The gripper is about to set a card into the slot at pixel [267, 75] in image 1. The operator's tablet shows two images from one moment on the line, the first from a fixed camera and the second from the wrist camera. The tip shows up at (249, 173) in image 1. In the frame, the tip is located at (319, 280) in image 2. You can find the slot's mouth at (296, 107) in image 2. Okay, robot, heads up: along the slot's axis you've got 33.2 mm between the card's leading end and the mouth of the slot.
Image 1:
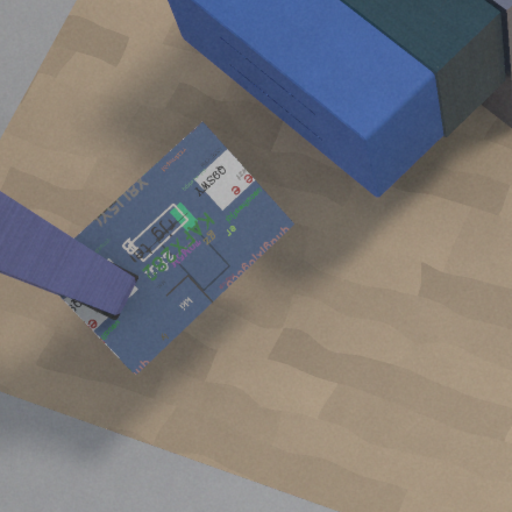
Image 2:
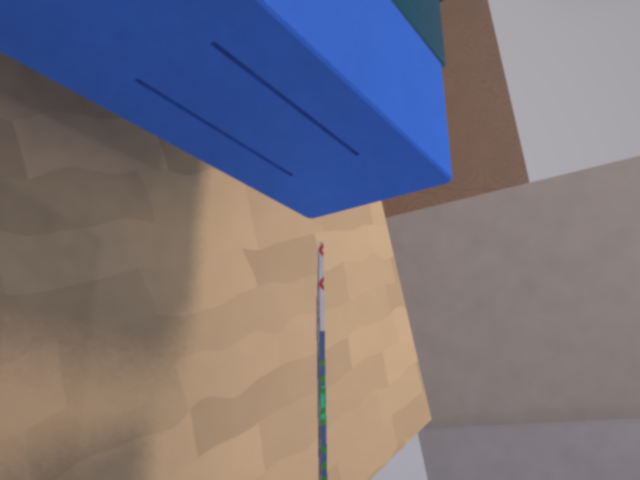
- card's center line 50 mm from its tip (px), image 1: (156, 259)
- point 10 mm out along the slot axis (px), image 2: (296, 147)
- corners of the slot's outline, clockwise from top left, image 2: (212, 46), (217, 44), (358, 152), (353, 154)
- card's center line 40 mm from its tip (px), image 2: (321, 458)
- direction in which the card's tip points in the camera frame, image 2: [-0.02, -0.94, 0.35]
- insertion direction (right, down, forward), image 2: [-0.01, -0.94, 0.35]
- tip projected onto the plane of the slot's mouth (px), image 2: (317, 156)
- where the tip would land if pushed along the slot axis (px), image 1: (308, 117)

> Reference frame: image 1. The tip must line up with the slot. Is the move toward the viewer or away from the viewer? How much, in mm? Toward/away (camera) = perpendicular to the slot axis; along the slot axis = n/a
away, 2.7 mm

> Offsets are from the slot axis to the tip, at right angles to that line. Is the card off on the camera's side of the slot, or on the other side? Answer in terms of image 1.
the camera's side

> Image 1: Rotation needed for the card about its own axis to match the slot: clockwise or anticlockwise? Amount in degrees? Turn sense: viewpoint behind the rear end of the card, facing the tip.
anticlockwise, 34°

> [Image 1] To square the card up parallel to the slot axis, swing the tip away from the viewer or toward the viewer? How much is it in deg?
0°

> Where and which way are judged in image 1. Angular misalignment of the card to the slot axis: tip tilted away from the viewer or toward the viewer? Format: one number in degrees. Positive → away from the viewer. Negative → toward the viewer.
0
